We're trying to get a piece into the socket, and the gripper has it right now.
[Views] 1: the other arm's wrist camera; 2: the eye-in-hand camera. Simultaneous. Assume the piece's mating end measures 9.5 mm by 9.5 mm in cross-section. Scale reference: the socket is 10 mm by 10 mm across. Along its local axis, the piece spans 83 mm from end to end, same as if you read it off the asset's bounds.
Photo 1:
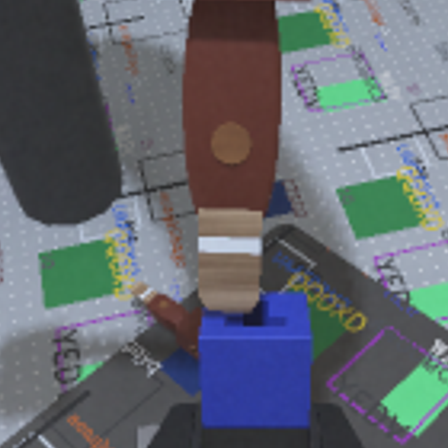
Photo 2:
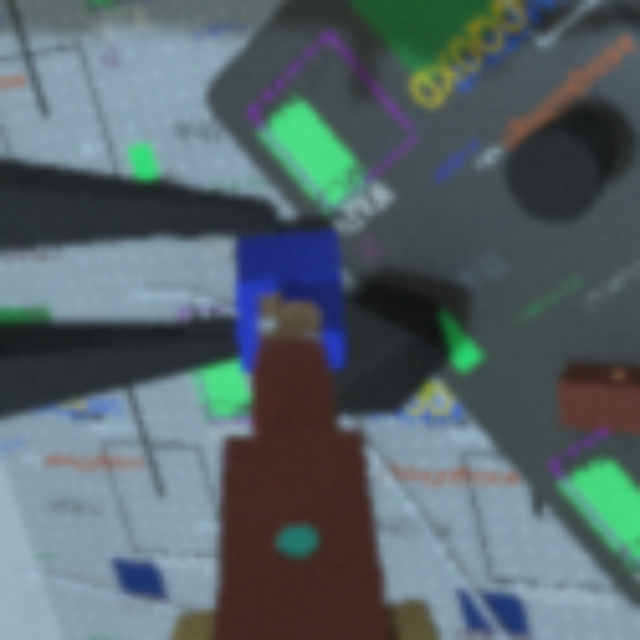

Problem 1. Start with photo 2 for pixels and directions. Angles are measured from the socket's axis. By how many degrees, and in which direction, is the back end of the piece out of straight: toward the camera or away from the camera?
2°, away from the camera
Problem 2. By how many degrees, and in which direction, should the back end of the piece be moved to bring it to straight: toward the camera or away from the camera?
2°, toward the camera
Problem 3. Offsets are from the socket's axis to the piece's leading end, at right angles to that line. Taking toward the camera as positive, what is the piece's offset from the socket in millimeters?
4 mm
